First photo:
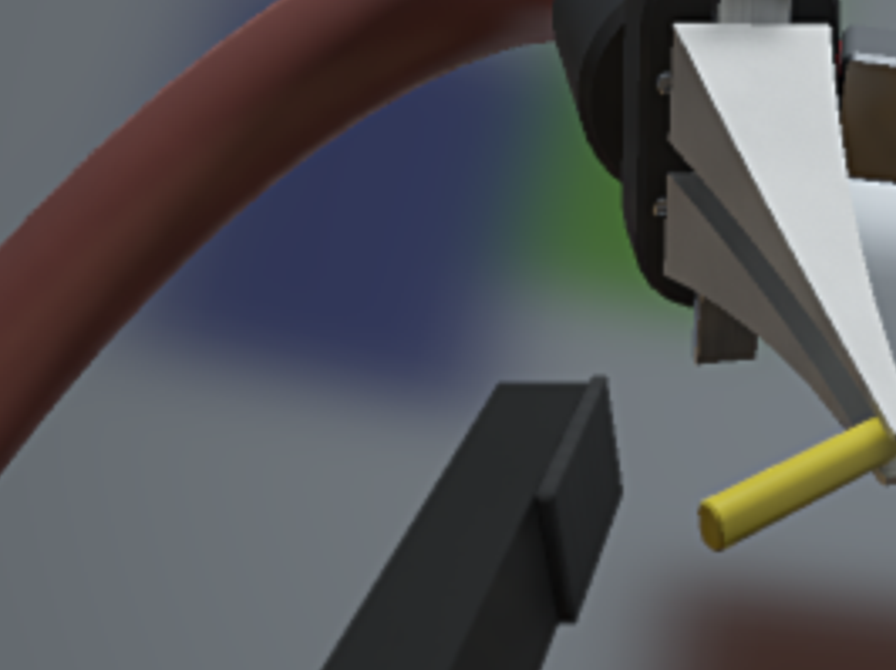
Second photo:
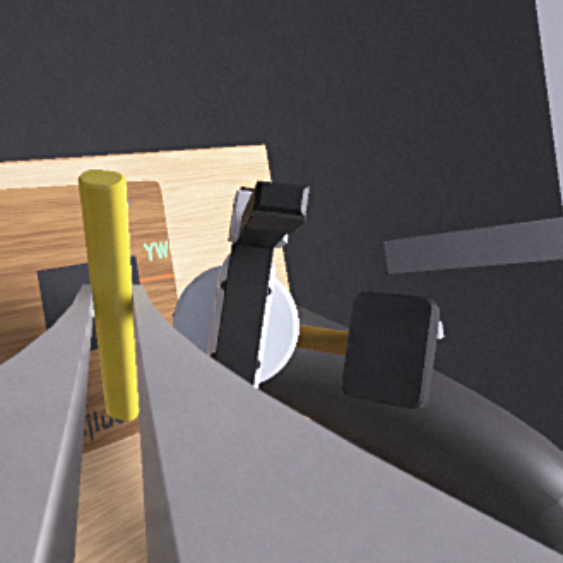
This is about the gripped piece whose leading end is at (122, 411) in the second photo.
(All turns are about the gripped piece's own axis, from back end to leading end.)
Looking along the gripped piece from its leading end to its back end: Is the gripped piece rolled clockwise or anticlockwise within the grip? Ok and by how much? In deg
Anticlockwise, 18 degrees

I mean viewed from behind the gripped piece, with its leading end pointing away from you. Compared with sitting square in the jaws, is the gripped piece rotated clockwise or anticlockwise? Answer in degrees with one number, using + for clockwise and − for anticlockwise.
18

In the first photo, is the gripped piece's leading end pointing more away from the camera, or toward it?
Toward

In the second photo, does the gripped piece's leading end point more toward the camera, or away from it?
Away
